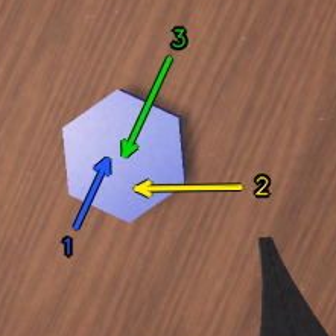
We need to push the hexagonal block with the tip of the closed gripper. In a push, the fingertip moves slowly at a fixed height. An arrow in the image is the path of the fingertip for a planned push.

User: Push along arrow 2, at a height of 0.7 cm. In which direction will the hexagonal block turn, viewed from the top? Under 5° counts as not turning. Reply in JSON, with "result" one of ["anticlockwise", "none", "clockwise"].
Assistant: {"result": "clockwise"}
